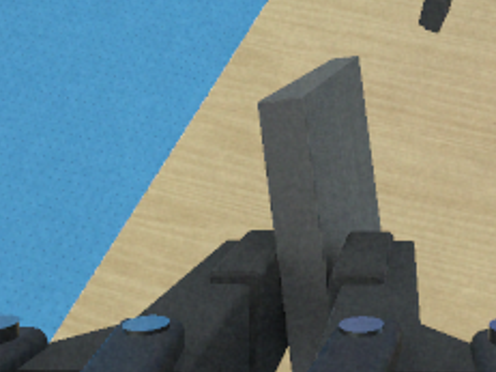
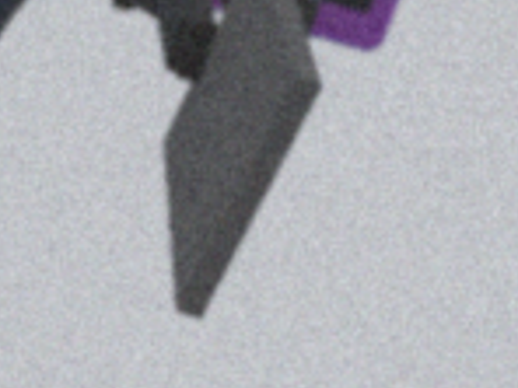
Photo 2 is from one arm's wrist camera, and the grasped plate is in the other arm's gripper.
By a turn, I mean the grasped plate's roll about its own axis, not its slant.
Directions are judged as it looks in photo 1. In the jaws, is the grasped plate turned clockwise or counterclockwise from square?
Counterclockwise

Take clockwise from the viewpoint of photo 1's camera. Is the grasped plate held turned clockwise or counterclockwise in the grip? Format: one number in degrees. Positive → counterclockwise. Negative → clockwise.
8

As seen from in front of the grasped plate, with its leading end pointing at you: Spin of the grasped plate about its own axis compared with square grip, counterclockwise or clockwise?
Clockwise

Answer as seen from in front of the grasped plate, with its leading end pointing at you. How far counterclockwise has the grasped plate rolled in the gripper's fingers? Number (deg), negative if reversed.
-8
